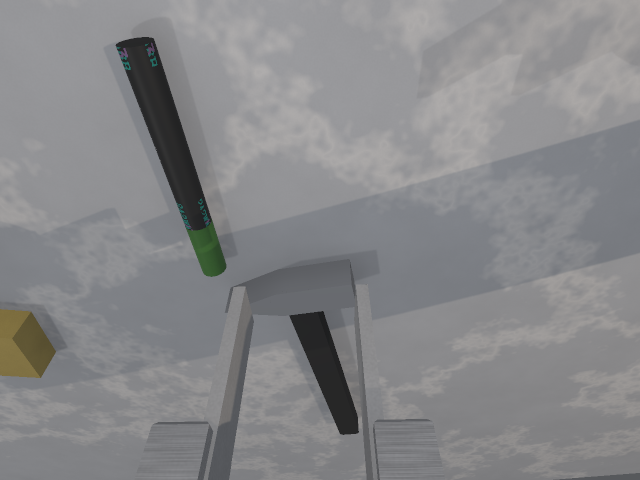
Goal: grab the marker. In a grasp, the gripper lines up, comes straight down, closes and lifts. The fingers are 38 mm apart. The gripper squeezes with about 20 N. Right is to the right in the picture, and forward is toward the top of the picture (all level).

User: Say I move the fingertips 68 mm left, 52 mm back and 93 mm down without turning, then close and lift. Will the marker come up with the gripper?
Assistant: Yes.
